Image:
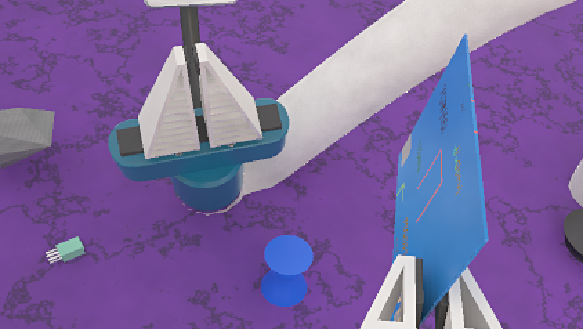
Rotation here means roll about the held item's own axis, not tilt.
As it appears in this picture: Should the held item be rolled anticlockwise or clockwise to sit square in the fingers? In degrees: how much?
anticlockwise, 18°
